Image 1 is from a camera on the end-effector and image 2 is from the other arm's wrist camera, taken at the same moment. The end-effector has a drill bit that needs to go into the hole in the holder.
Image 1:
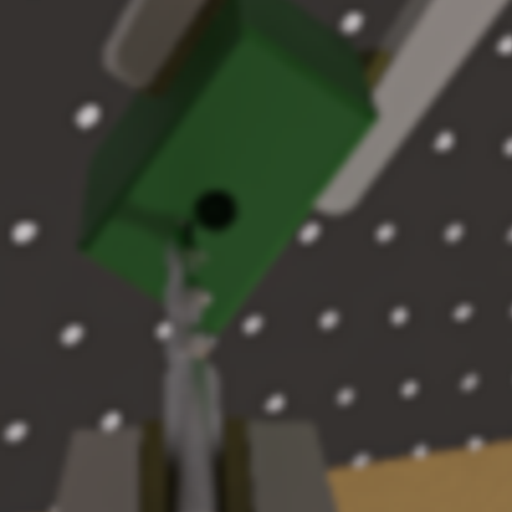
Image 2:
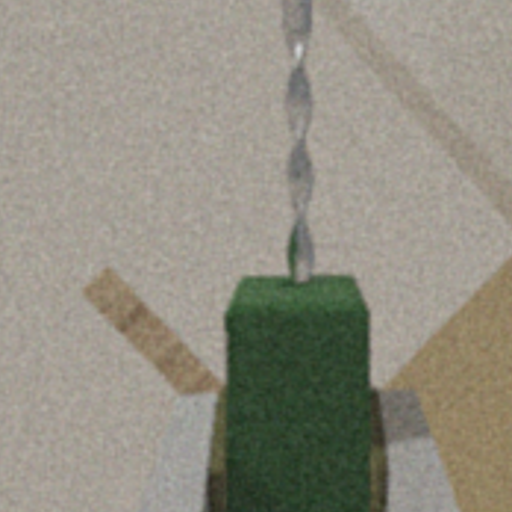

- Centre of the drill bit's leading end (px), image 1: (186, 237)
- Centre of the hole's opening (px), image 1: (215, 210)
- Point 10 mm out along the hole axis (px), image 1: (217, 245)
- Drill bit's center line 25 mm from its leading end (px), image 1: (190, 335)
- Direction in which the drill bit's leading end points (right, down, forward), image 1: [-0.13, -0.32, 0.94]
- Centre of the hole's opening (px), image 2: (294, 284)
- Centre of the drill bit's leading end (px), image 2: (300, 279)
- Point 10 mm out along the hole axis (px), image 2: (294, 211)
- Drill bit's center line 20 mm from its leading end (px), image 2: (298, 135)
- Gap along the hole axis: 0 mm
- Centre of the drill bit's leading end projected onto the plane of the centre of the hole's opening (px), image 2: (300, 280)
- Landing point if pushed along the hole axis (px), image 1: (186, 237)

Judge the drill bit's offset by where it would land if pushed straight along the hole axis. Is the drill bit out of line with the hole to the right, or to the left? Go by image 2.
right

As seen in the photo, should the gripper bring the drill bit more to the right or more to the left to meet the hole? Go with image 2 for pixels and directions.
It should bring it more to the left.

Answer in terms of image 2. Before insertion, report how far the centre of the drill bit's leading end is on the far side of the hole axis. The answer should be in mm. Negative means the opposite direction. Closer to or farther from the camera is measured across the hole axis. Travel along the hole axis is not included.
+4

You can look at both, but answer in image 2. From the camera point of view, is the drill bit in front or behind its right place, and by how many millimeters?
Behind, 4 mm

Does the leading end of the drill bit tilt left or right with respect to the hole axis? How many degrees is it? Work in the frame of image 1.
0°

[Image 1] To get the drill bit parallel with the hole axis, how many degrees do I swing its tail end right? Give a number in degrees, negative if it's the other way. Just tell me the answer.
0
